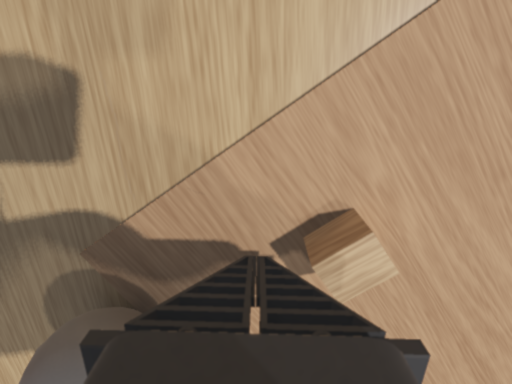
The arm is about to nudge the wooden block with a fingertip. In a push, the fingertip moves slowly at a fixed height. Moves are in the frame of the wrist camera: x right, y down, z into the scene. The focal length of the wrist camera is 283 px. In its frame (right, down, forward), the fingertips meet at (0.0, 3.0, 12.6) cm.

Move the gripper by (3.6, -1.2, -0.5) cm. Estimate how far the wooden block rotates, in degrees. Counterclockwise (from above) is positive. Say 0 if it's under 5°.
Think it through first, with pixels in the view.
The push goes from (256, 259) to (340, 233).
In the view, it goes mostly right.
The center of mass is at (347, 254). Projected to the push's height, it's at (343, 247).
The push's line passes above the center of mass.
Pushing right, above the center of mass, turns it clockwise.
Answer: -51
